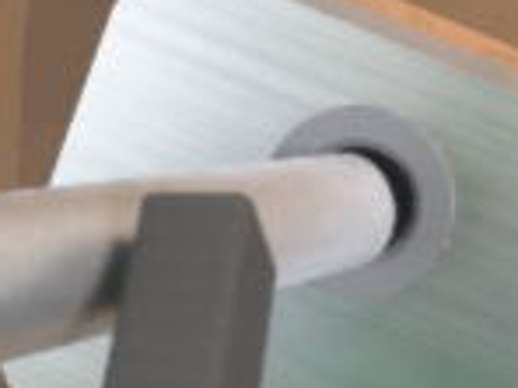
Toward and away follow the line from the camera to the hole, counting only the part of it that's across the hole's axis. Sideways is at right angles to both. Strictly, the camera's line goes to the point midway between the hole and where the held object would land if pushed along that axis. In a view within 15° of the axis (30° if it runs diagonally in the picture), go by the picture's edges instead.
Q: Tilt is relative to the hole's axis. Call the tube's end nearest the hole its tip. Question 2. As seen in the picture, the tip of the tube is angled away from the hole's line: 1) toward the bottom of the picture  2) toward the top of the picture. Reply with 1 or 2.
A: 1
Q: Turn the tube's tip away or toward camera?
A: away
